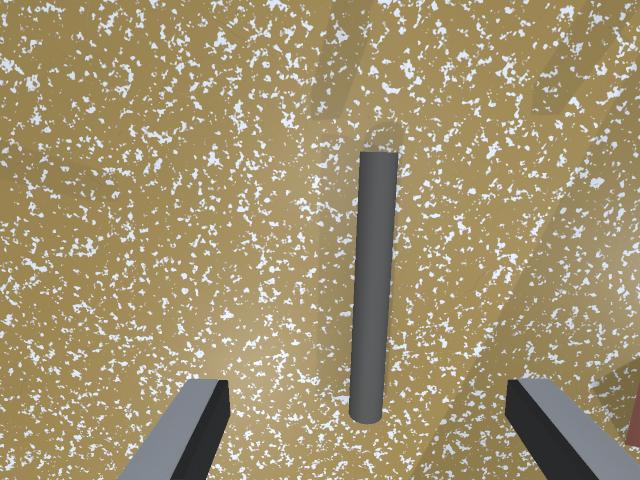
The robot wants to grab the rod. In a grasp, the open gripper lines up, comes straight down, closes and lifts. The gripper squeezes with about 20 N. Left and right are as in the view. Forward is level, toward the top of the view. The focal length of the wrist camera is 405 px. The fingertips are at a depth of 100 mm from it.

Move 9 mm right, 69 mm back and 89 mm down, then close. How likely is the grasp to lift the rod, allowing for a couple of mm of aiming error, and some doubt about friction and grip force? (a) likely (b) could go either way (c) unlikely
b
